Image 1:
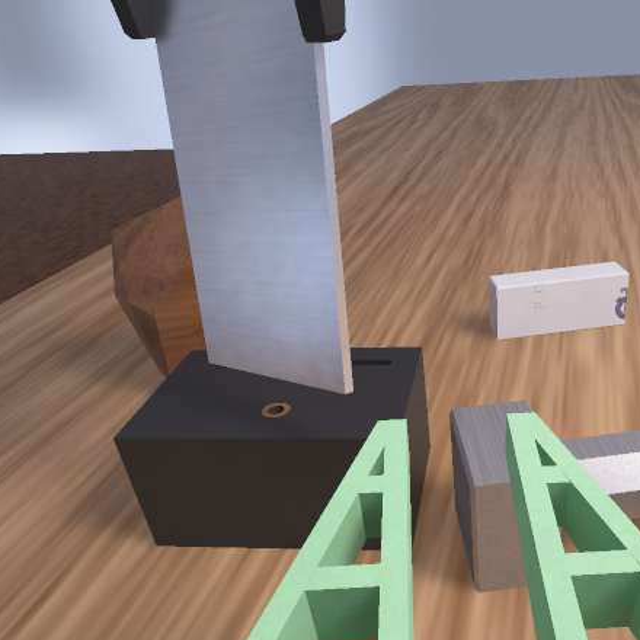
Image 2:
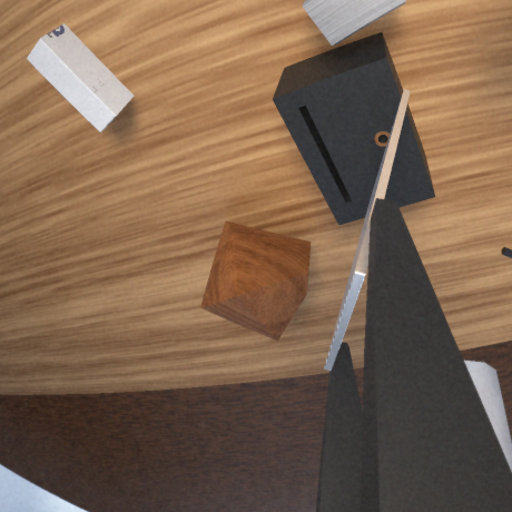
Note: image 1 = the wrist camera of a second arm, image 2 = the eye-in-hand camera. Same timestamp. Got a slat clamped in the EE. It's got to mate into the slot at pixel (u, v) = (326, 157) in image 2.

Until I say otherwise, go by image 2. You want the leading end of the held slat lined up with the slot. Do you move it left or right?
Left

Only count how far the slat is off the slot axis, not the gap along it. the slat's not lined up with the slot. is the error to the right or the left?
to the right

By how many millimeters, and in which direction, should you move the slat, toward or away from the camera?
13.2 mm away from the camera

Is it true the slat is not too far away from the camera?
Yes

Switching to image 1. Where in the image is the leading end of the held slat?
(274, 376)

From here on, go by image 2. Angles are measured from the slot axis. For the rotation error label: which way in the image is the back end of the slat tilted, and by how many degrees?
Left, 12°

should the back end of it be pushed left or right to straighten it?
right

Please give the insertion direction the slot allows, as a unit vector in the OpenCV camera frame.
[-0.03, -0.67, 0.74]

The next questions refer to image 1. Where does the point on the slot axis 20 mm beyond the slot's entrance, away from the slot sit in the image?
(289, 300)

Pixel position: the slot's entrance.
(302, 363)

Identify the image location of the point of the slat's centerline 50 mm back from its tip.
(246, 160)

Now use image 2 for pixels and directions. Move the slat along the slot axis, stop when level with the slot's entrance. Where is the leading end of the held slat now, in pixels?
(388, 130)

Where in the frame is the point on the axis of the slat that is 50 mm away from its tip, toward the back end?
(367, 230)

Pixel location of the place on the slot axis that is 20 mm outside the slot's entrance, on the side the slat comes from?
(324, 183)

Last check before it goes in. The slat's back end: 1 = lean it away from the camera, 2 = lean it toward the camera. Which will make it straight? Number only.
2

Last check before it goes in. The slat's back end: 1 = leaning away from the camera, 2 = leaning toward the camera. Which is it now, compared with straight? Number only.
1

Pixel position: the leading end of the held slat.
(390, 144)

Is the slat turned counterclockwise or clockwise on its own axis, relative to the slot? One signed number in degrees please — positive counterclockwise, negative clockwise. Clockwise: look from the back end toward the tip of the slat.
-33

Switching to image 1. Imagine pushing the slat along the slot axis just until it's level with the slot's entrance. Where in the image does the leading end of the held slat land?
(283, 416)
